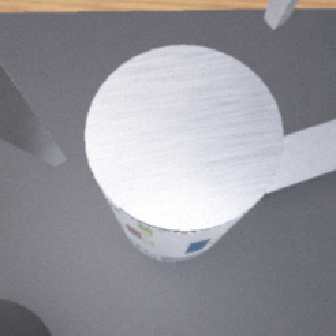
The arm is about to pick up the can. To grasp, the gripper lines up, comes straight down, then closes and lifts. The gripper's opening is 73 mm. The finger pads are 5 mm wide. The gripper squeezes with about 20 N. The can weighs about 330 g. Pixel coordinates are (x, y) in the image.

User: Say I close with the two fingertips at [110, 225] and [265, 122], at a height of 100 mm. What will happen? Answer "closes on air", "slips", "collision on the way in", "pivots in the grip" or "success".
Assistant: success
